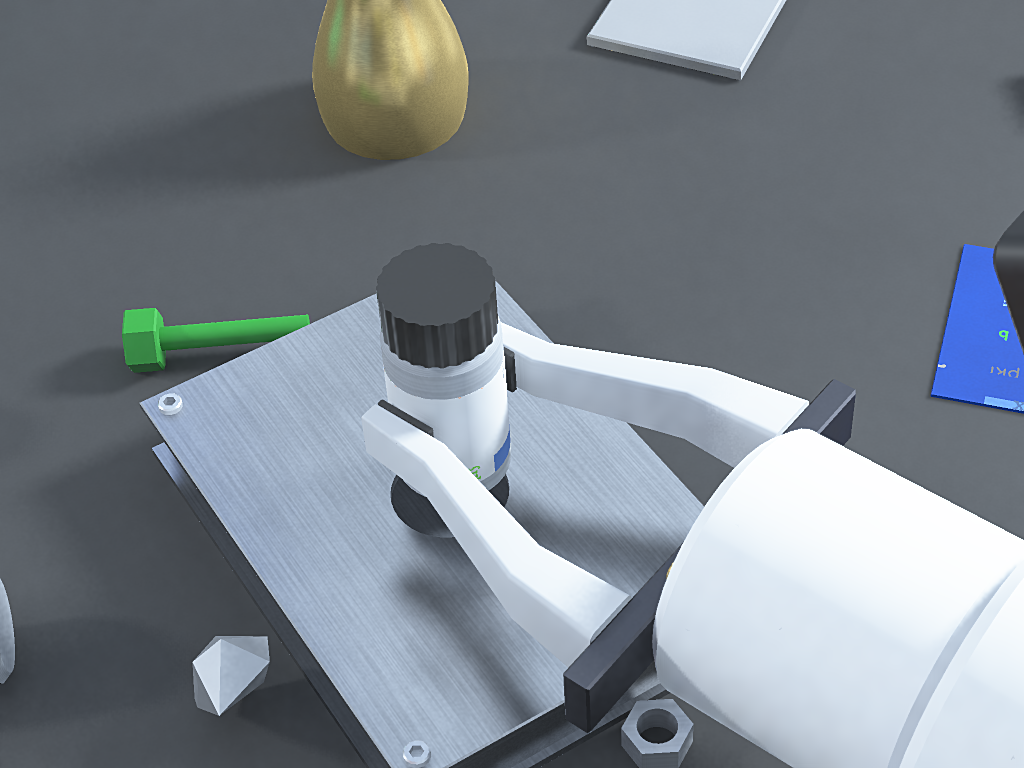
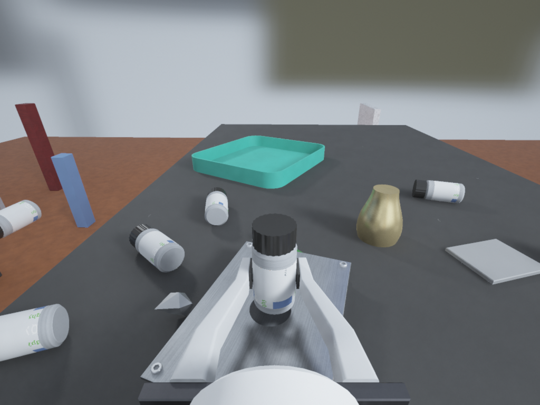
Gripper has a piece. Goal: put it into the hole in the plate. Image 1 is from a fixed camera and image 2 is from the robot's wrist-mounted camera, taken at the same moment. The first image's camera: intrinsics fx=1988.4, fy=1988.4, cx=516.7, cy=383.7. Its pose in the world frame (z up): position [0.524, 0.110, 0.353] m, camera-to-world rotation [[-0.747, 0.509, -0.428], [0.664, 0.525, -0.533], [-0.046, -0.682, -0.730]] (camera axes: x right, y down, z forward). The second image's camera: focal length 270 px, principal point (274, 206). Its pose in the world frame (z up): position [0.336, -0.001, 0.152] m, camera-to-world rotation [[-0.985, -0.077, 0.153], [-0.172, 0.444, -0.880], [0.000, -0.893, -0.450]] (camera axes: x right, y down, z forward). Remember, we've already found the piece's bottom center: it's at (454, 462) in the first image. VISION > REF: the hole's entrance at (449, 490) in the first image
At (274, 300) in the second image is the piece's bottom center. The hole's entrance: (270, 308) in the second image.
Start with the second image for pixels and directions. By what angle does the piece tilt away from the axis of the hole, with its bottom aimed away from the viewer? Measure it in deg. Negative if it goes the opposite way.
0
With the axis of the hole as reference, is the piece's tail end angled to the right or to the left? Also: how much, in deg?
0°
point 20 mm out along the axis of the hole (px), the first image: (443, 430)
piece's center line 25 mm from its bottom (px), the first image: (446, 384)
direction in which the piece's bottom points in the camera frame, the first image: [0.05, 0.68, 0.73]
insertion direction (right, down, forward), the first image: [0.05, 0.68, 0.73]
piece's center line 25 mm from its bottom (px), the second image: (274, 268)
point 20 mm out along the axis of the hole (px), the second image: (270, 284)
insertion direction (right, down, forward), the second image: [0.00, 0.89, 0.45]
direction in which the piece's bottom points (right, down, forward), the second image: [0.00, 0.89, 0.45]
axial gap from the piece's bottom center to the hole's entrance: 7.0 mm
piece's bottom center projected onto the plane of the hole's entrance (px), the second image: (274, 308)
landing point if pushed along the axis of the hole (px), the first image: (456, 483)
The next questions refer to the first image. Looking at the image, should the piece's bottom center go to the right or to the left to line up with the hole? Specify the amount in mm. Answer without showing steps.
1.7 mm left
